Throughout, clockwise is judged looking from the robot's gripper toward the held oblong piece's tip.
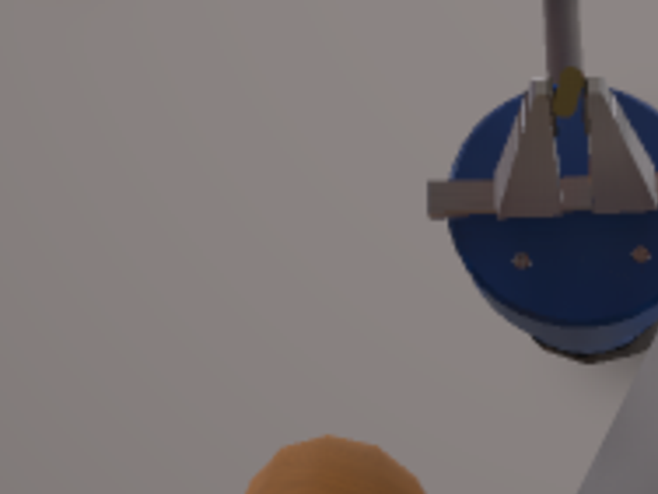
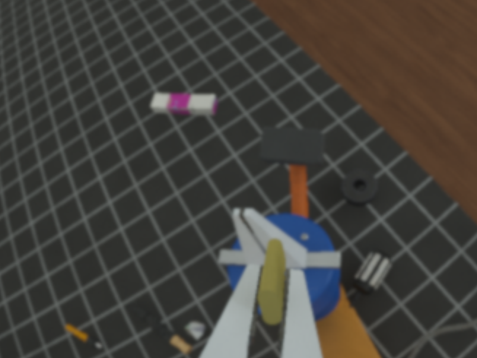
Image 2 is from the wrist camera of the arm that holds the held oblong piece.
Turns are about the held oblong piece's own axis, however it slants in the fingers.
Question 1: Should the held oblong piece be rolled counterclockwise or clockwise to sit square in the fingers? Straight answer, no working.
Clockwise

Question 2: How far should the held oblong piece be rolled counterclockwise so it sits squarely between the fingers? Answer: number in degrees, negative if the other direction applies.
-18
